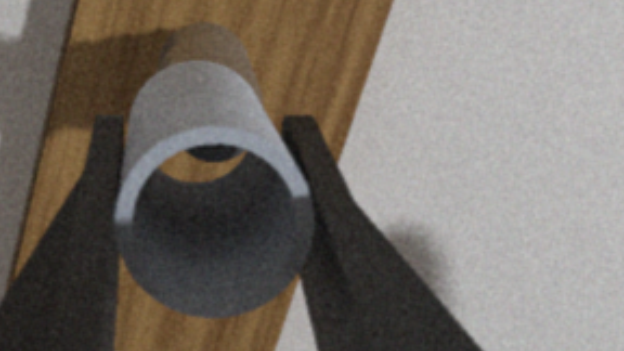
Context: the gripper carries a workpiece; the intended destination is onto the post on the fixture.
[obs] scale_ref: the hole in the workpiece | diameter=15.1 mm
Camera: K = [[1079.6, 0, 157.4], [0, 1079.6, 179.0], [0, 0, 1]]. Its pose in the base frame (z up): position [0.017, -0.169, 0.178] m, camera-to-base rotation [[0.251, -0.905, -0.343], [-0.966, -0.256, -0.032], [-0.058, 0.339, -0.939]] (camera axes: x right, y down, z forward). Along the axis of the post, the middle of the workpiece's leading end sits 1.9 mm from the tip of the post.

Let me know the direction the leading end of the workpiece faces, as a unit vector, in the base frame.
[-0.12, 0.03, -0.99]
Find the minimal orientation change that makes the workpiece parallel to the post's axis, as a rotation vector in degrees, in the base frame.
[3, -7, -1]
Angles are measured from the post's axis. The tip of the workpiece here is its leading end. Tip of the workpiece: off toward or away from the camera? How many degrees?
Away, 8°
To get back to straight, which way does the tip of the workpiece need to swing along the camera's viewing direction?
Toward the camera
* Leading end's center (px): (196, 127)
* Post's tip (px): (215, 123)
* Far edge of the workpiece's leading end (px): (208, 191)
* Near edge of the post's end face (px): (207, 83)
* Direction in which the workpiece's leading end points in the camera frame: [0.00, -0.23, 0.97]
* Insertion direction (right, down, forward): [-0.02, -0.36, 0.93]
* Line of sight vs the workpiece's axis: 11 degrees
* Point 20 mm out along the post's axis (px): (227, 175)
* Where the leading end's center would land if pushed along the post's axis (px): (195, 123)
